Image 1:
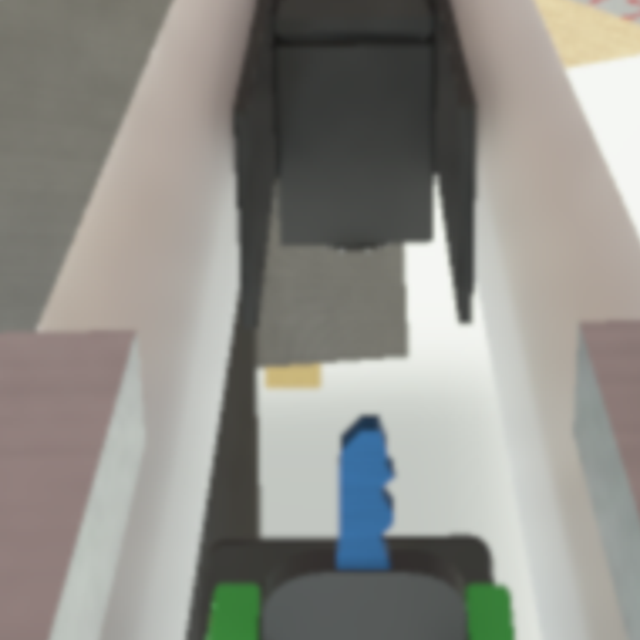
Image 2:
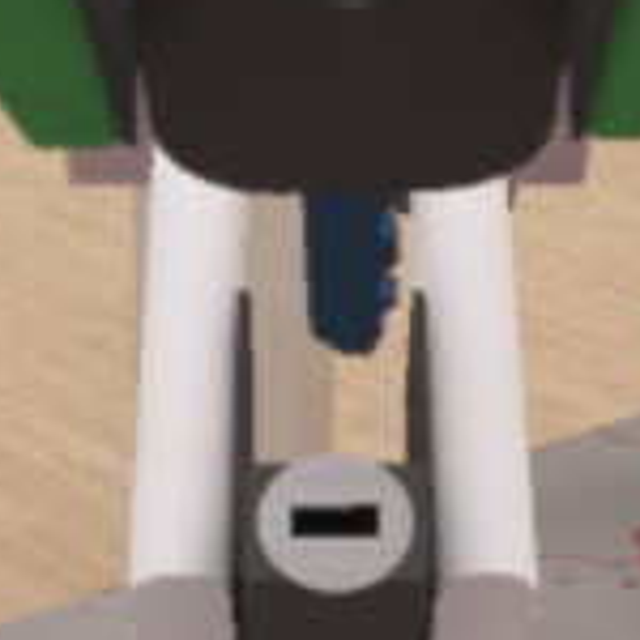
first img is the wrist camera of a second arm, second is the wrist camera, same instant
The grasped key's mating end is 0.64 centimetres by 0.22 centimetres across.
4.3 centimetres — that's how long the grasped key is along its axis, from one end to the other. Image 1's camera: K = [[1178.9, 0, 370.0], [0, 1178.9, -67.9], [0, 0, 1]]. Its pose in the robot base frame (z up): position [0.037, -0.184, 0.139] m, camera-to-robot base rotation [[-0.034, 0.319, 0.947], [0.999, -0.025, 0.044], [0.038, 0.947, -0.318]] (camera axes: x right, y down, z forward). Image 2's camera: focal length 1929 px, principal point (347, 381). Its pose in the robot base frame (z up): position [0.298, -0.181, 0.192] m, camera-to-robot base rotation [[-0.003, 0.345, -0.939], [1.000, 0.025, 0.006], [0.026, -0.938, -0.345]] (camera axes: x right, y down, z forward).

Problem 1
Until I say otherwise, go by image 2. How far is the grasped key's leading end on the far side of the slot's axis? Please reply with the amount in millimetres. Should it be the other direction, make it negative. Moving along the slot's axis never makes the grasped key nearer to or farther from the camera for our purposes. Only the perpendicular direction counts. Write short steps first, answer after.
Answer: Image 2: tip at (356, 342), slot at (335, 520)
Image 1: tip at (370, 422), slot at (356, 214)
Let g be the gap along the axis, d the offset away from image 2's camera, and s the offset to the right in image 2
s ≈ 1.1 mm
In image 2 it looks 12.4 mm out along the axis: 0.46 g + 0.89 d - 0.01 s = 12.4
In image 1 it looks 21.5 mm out along the axis: 0.84 g + 0.54 d - 0.02 s = 21.5
Solving: g = 24.9 mm, d = 1.1 mm
Final answer: 1.1
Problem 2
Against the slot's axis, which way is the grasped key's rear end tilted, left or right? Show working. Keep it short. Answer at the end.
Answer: Tip at (356, 342)
30 mm back along its center line: (352, 62)
If it were straight, that would be at (369, 49)
The difference has a component of 16.6 px left
At about 17.93 px/mm, that's 16.6 / 17.93 = 0.9 mm
Its rear end leans asin(0.9 / 30) = 2° that way, so its tip points right
Final answer: Left
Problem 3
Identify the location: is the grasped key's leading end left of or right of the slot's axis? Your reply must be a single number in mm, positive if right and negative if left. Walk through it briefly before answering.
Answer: Tip at (356, 342), slot at (335, 520)
Gap along the axis ≈ 25.1 mm
Pushed straight in, it lands at (349, 512)
Its miss has a component of 14.0 px right
Scale that way ≈ 12.5 px/mm
Offset = 14.0 / 12.5 = 1.1 mm
Final answer: 1.1
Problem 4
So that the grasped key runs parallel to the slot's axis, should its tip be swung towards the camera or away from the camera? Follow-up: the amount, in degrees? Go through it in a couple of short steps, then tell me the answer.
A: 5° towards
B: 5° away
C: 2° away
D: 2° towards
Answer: If it were straight, the grasped key would be seen about 33° from end-on
It's seen about 31° from end-on
Its rear end leans 33 - 31 = 2° towards the camera, so its tip points away from the camera
Final answer: D
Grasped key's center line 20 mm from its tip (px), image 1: (366, 562)
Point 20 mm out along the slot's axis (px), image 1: (358, 378)
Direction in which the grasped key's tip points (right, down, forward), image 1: [0.02, -0.93, -0.36]
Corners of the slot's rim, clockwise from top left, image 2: (291, 504), (379, 504), (380, 537), (290, 537)
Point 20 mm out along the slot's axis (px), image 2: (339, 389)
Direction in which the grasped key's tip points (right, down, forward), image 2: [0.01, 0.50, 0.87]
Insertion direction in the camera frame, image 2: [-0.02, 0.53, 0.85]
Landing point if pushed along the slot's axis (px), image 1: (368, 218)
